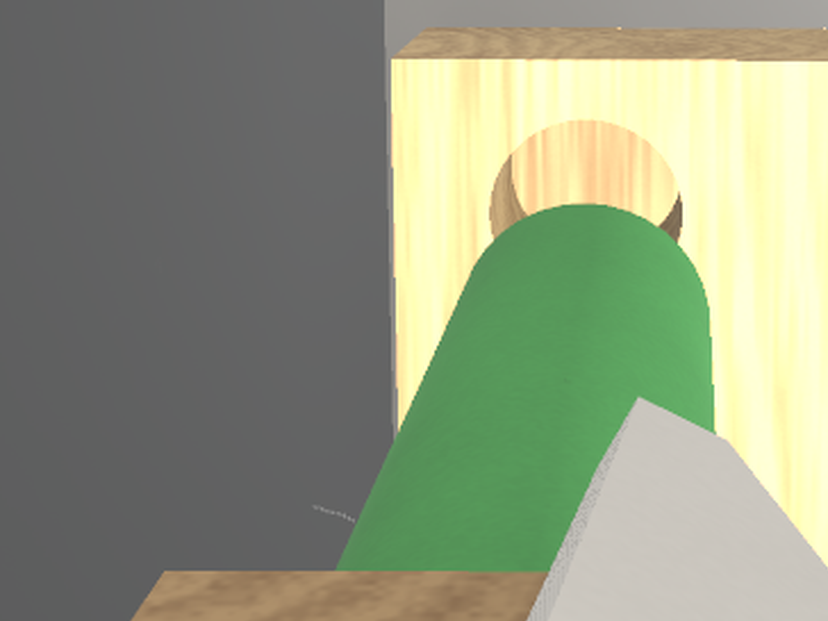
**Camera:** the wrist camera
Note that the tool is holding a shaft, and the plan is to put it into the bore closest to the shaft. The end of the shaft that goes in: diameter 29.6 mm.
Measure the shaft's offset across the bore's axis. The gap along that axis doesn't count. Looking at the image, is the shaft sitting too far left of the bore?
No
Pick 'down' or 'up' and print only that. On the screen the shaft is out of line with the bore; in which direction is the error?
up
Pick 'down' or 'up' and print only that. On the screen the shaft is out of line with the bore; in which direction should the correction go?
down
